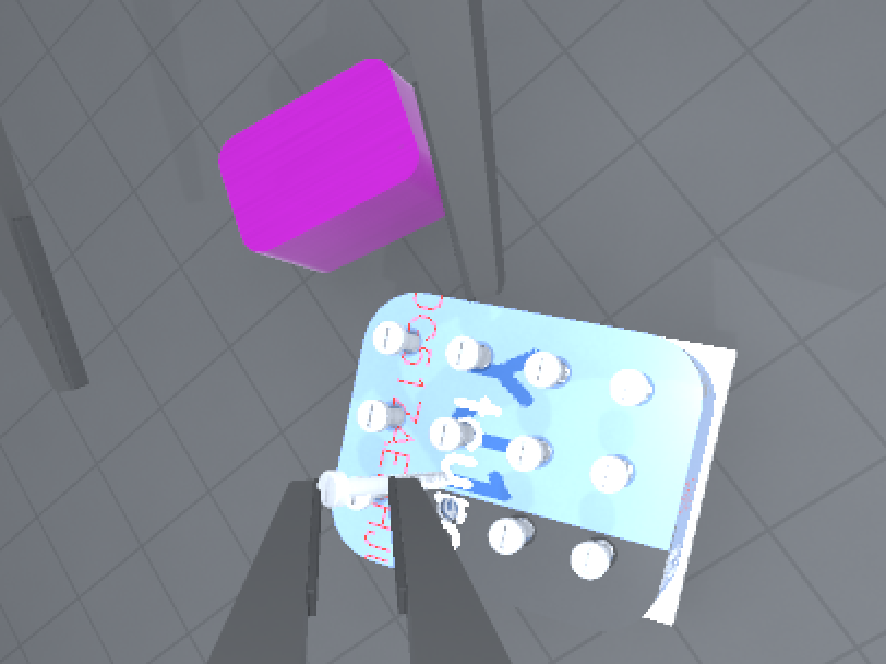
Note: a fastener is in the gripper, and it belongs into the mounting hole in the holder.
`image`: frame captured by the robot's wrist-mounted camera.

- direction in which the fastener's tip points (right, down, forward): [0.76, -0.01, 0.64]
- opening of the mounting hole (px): (446, 509)
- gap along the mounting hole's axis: 0.22 cm
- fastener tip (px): (443, 479)
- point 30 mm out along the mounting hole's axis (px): (374, 528)
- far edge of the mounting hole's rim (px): (435, 511)
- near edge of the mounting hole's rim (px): (457, 507)
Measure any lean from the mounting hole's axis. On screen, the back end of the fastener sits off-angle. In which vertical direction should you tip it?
Down
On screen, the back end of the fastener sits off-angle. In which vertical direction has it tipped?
Up
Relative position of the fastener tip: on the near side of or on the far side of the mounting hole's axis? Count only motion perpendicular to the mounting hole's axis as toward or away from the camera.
near side
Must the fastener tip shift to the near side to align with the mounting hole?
no
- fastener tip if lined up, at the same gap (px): (441, 510)
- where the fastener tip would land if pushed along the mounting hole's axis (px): (447, 478)
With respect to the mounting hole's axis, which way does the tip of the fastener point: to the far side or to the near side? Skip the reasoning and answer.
near side
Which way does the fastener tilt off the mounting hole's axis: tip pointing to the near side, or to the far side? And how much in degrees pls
near side, 25.0°
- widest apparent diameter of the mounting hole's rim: 24 px
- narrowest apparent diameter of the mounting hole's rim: 22 px
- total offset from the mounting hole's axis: 0.54 cm
